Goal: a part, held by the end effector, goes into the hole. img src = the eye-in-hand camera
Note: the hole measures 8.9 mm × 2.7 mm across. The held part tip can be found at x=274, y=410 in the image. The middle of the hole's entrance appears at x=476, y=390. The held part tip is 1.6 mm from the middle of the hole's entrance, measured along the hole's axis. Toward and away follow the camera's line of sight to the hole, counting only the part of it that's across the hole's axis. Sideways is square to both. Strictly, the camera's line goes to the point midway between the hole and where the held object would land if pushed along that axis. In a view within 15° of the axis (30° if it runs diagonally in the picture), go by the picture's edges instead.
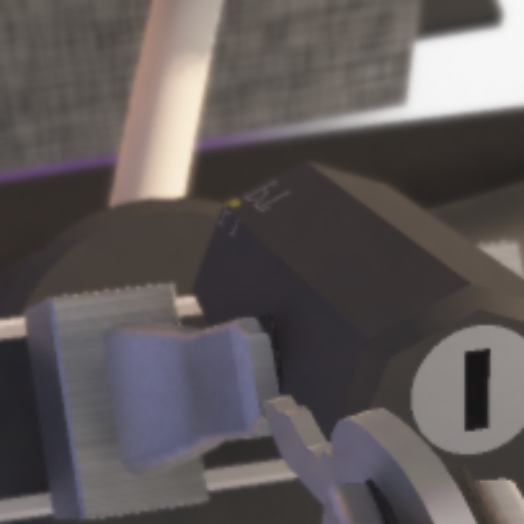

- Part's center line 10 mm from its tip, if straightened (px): x=311, y=453
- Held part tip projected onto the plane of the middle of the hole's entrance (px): x=269, y=403

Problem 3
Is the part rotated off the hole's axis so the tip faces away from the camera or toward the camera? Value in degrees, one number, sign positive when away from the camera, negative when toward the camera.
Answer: -1.6

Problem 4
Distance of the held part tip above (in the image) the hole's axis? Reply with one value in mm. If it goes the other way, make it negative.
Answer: -15.9

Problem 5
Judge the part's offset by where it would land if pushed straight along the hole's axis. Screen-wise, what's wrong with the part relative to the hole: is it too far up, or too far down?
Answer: It's too far down on the screen.

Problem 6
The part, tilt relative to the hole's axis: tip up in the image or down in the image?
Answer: Down

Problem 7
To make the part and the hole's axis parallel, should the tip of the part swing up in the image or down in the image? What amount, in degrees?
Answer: 1.8° up

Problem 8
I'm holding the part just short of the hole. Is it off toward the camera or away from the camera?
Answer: It's off toward the camera.

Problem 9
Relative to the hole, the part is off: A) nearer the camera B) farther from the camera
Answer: A

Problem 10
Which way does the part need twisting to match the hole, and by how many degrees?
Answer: Clockwise, 10.0°

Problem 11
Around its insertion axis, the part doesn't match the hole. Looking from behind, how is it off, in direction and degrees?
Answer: Counter-clockwise by 10.0°
